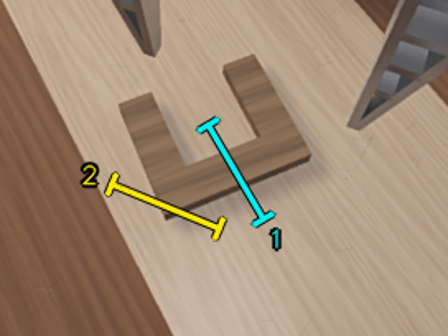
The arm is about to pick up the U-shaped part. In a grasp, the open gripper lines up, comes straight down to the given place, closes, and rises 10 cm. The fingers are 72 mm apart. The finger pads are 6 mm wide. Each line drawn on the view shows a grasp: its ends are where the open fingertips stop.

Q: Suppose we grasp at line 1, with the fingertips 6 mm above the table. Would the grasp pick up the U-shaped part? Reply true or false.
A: true
